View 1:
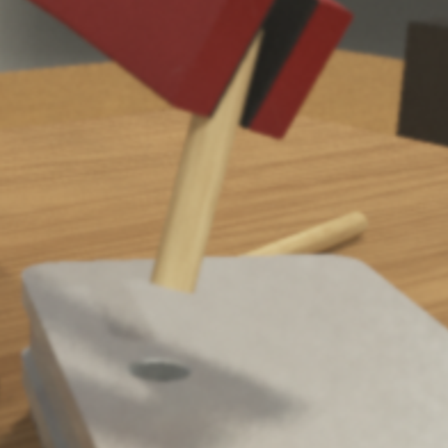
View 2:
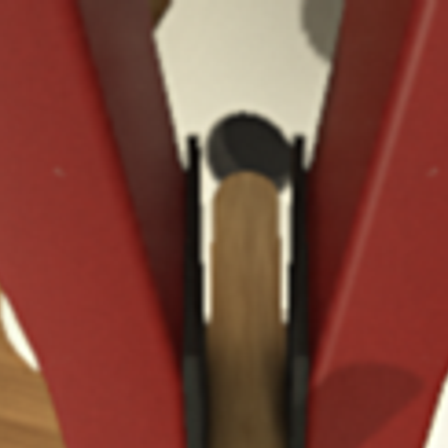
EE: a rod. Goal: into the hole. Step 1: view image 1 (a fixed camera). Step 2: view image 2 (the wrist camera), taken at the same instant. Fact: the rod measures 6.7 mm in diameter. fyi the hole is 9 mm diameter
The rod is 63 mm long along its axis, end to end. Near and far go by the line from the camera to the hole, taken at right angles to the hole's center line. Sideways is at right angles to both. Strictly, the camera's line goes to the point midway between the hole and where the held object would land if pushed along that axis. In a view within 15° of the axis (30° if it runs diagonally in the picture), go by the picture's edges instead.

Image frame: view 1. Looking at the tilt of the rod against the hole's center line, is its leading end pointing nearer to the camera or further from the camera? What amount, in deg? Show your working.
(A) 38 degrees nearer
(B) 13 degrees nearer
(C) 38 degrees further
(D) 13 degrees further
If it were straight, the rod would be seen about 73° from end-on
It's seen about 86° from end-on
Its back end leans 86 - 73 = 13° further from the camera, so its leading end points nearer to the camera
=> B
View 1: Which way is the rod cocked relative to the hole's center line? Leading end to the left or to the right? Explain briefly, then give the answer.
Leading end at (171, 287)
20 mm back along its center line: (206, 151)
If it were straight, that would be at (177, 150)
The difference has a component of 29.0 px to the right
At about 7.09 px/mm, that's 29.0 / 7.09 = 4.1 mm
Its back end leans asin(4.1 / 20) = 12° that way, so its leading end points to the left
=> Left
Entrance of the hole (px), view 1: (159, 369)
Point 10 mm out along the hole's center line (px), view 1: (162, 305)
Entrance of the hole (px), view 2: (249, 158)
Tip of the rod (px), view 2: (246, 206)
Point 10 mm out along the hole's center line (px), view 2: (218, 206)
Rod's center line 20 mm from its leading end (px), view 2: (246, 319)
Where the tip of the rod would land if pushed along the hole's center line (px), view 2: (280, 149)
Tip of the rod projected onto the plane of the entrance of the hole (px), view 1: (168, 362)
